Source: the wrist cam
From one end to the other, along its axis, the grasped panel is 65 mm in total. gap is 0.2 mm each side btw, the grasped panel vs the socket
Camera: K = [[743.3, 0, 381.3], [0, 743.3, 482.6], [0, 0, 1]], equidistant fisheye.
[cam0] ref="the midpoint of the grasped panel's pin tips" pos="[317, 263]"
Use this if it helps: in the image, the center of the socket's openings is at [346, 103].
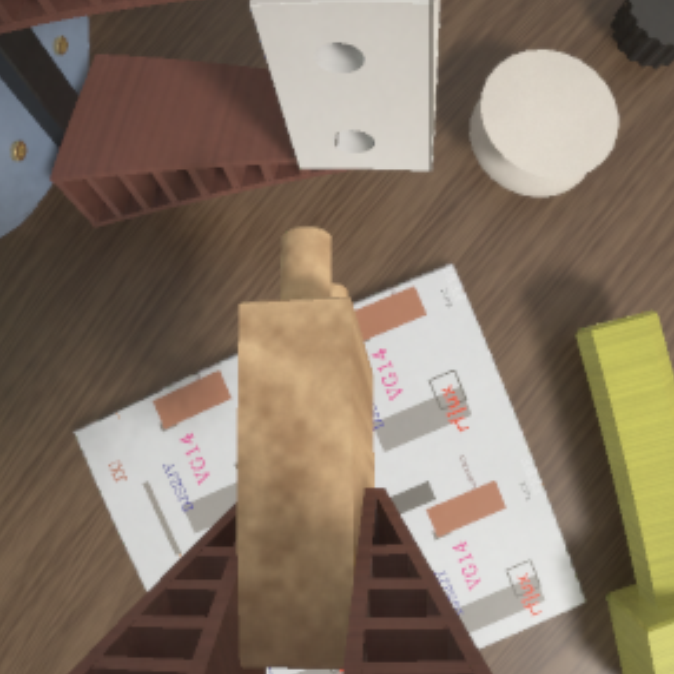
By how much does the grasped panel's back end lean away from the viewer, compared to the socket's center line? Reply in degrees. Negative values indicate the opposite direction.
2
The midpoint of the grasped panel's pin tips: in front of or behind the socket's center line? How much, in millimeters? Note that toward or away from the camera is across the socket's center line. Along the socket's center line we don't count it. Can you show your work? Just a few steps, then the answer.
Tip at [317, 263], socket at [346, 103]
Gap along the axis ≈ 27.9 mm
Pushed straight in, it lands at [331, 132]
Its miss has a component of 30.1 px away from the viewer
Scale that way ≈ 3.01 px/mm
Offset = 30.1 / 3.01 = 10.0 mm
Answer: Behind, 10.0 mm
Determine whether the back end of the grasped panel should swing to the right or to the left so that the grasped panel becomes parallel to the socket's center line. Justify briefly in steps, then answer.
Tip at [317, 263]
50 mm back along its center line: [318, 553]
If it were straight, that would be at [292, 553]
The difference has a component of 26.3 px to the right
At about 6.13 px/mm, that's 26.3 / 6.13 = 4.3 mm
Its back end leans asin(4.3 / 50) = 5° that way, so its tip points to the left
Answer: Left
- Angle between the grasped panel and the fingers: 50 degrees
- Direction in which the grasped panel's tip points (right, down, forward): [-0.02, -1.00, 0.08]
